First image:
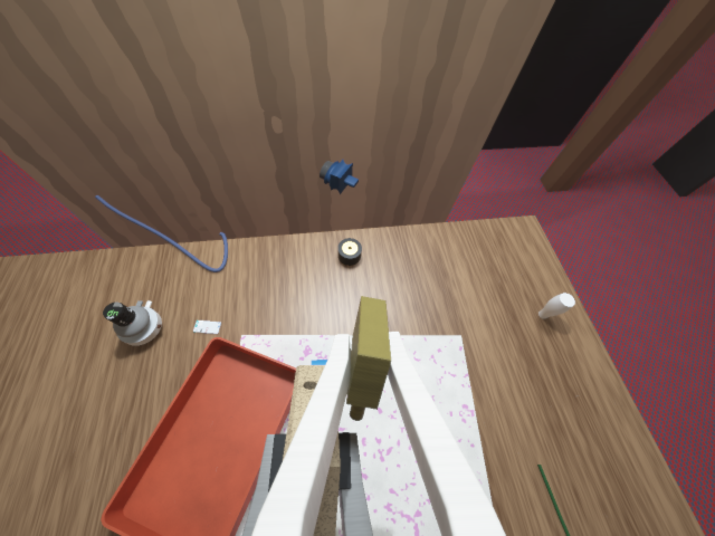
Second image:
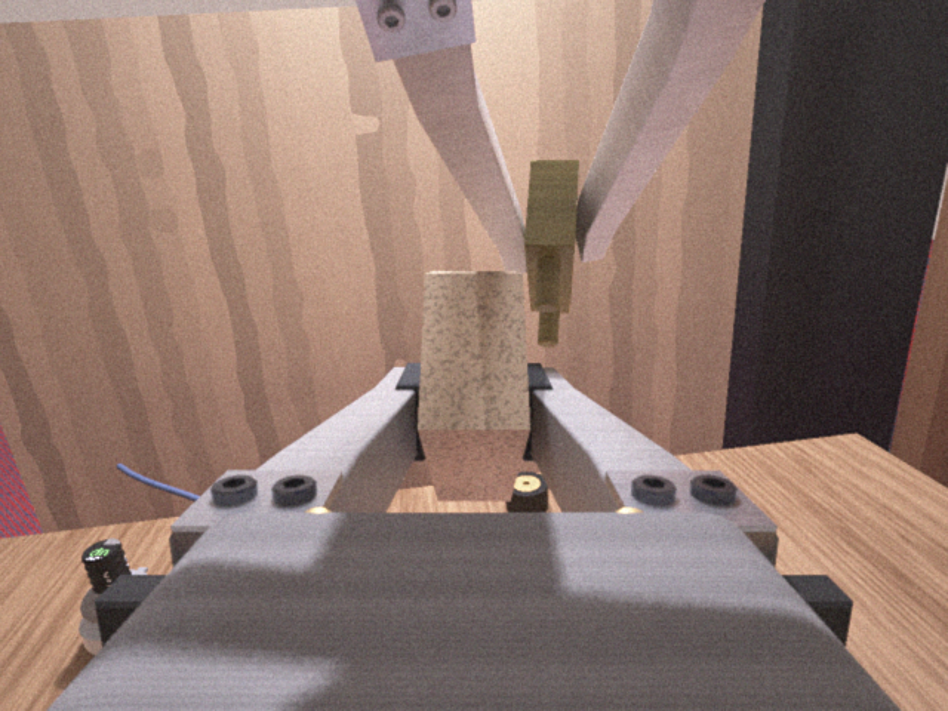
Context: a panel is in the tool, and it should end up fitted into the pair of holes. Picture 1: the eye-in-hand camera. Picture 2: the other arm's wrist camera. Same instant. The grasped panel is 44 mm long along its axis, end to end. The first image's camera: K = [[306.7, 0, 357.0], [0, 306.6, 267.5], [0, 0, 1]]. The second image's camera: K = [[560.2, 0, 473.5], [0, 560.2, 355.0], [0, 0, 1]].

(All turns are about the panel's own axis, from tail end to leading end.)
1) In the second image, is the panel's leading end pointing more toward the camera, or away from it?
toward
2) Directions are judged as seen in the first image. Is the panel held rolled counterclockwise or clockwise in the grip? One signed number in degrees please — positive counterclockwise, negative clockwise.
-2
